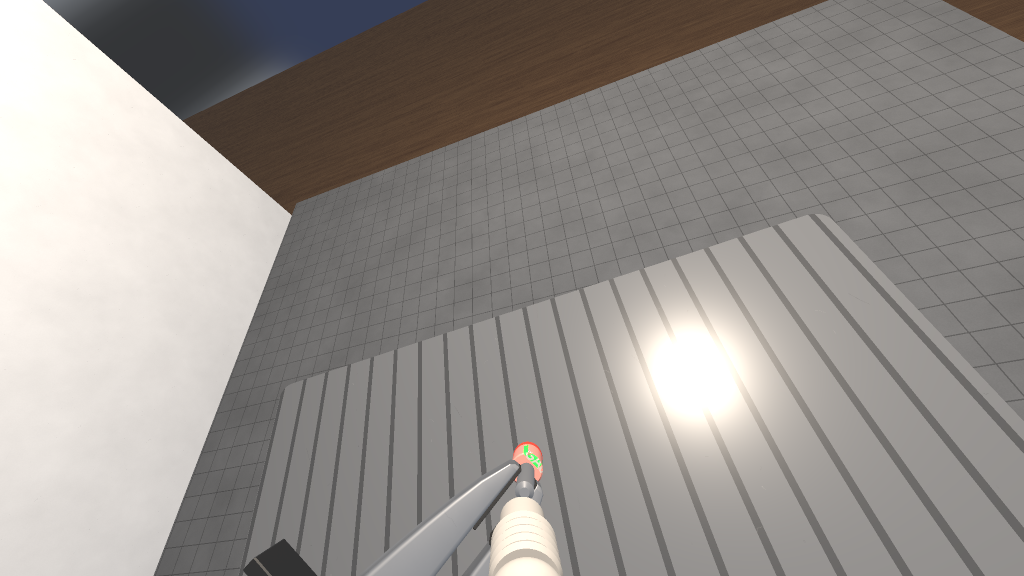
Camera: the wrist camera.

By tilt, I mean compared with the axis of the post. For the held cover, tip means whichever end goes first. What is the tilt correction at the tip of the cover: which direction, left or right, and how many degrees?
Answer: Right, 5°
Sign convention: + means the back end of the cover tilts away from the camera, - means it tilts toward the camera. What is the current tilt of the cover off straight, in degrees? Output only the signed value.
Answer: +8
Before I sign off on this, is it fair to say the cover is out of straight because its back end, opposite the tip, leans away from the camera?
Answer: Yes
